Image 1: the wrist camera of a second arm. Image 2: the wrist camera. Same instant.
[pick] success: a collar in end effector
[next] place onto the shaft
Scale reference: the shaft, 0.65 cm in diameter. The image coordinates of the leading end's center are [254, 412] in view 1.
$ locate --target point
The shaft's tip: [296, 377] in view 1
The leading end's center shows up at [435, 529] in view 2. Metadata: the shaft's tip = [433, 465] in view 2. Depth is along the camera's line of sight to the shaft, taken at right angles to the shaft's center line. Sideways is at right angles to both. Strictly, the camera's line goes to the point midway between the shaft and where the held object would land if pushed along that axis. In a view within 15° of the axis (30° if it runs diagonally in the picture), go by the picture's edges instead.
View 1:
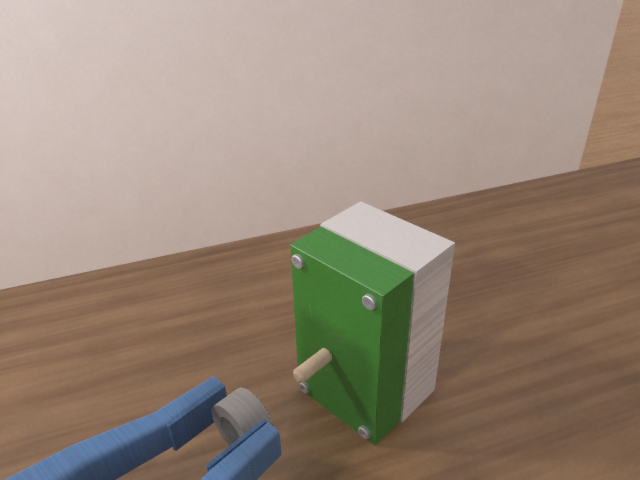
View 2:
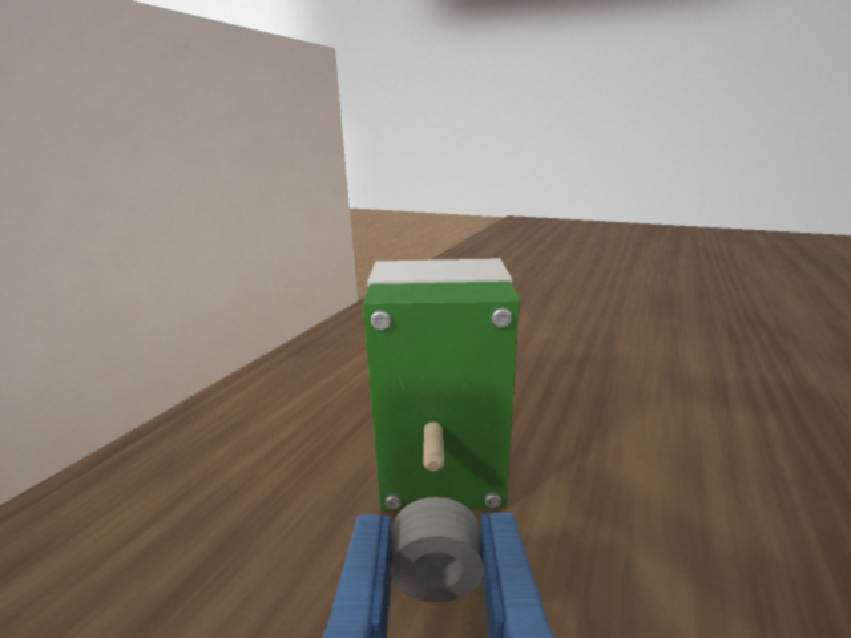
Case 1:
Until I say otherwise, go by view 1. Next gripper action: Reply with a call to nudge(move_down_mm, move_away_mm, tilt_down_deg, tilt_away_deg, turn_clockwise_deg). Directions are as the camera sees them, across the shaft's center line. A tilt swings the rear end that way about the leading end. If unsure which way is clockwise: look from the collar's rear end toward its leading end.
nudge(-0.5, -0.5, 0, 1, 0)
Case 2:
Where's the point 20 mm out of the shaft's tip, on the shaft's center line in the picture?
[260, 405]
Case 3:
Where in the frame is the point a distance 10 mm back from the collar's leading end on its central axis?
[234, 427]
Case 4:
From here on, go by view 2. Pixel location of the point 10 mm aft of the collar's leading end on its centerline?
[436, 563]
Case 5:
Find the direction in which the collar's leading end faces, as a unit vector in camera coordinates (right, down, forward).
[0.00, -0.38, 0.92]
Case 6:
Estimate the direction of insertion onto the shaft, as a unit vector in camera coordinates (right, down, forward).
[0.00, -0.39, 0.92]
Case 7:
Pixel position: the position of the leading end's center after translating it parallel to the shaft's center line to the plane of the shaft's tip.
[434, 467]
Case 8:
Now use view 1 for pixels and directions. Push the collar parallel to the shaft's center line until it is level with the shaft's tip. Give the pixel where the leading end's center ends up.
[297, 379]
